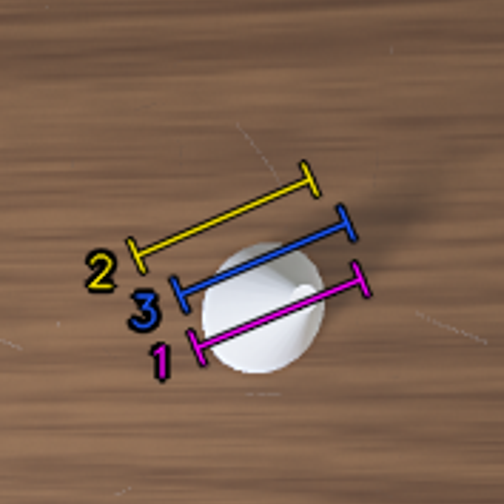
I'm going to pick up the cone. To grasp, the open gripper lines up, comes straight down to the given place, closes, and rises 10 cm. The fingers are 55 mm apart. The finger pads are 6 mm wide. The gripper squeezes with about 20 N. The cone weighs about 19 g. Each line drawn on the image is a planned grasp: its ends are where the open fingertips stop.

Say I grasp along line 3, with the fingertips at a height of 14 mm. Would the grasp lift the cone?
No.
